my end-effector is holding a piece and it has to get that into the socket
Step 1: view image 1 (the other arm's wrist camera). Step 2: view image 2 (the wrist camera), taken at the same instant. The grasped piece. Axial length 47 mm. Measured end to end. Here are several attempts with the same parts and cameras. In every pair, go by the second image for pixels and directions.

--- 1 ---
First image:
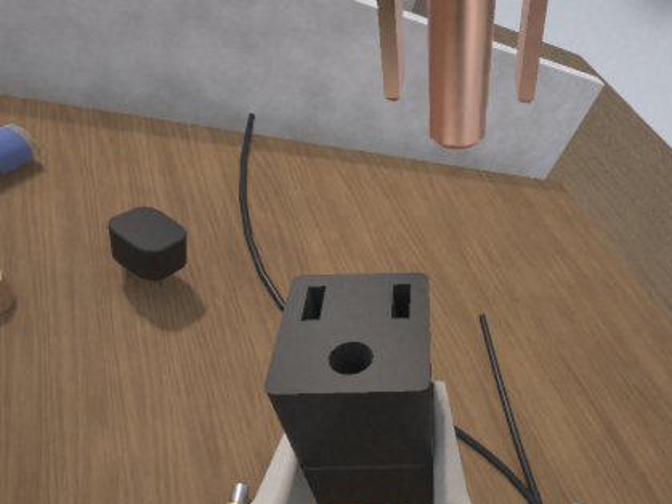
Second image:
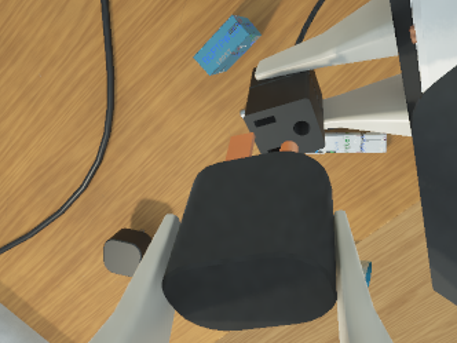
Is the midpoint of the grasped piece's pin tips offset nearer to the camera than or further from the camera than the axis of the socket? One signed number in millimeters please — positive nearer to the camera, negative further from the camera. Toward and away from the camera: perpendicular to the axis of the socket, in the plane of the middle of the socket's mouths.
+12.8
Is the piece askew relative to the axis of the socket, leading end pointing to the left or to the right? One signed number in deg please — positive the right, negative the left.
+1
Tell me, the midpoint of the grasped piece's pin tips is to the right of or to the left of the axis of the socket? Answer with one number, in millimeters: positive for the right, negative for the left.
-4.7
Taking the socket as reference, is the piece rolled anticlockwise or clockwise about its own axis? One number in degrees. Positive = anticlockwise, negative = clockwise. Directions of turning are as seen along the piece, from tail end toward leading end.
-4
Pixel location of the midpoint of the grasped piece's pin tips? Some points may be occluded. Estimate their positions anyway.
(268, 151)
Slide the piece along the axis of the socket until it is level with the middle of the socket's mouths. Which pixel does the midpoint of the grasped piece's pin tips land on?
(274, 98)
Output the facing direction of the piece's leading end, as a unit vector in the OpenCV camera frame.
[0.01, -0.71, 0.70]

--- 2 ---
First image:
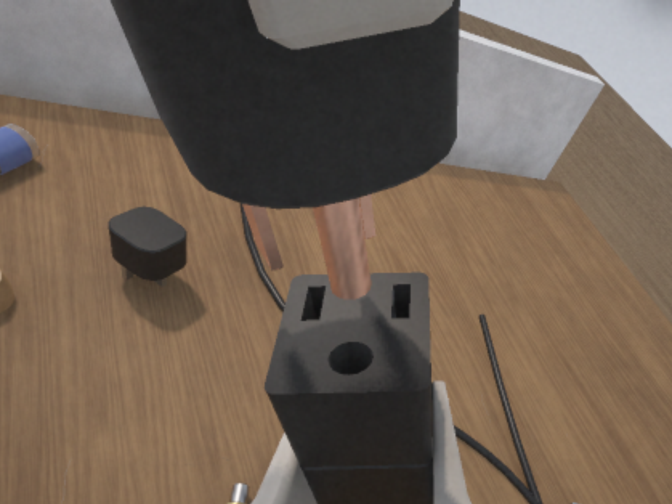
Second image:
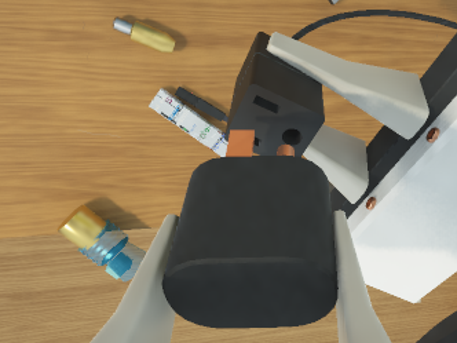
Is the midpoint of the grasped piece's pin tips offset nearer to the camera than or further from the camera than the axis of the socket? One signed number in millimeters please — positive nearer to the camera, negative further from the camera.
-0.9
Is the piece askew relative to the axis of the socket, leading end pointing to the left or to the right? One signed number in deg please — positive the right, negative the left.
0
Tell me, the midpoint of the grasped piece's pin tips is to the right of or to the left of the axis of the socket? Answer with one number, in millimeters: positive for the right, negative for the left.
-2.2
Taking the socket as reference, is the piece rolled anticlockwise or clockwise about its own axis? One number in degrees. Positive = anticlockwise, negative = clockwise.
+29
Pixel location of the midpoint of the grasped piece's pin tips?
(264, 150)
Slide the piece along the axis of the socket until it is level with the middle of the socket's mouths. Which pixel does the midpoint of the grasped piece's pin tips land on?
(266, 131)
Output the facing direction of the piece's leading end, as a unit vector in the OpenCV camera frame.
[-0.02, -0.71, 0.70]

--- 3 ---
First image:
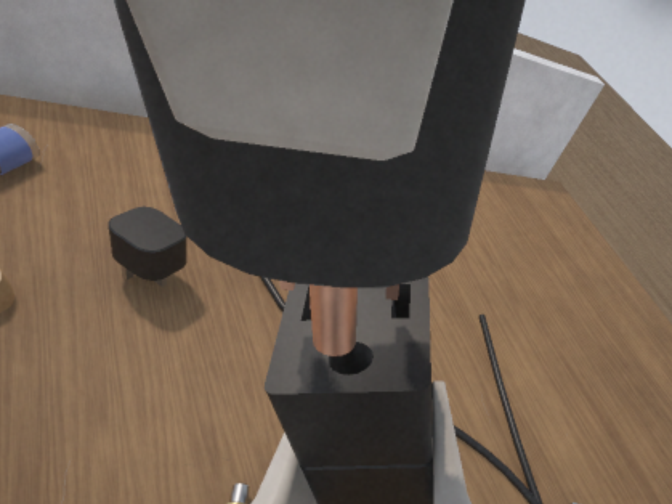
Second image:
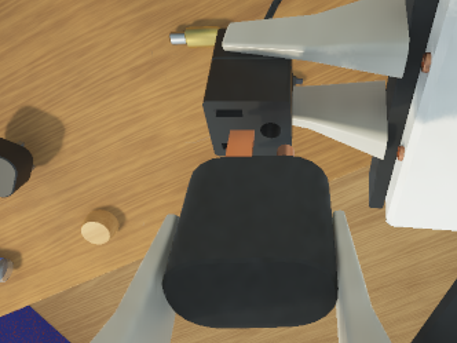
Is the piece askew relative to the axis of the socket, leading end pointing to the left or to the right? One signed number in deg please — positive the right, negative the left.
+1
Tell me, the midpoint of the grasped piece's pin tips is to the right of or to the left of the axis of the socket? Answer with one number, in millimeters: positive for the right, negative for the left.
+4.4
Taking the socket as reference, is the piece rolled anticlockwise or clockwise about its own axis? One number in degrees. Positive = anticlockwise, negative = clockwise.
+1
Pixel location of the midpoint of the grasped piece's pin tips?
(264, 150)
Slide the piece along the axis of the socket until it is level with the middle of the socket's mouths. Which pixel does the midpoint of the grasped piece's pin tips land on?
(265, 131)
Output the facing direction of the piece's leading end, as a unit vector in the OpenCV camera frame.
[-0.02, -0.71, 0.70]
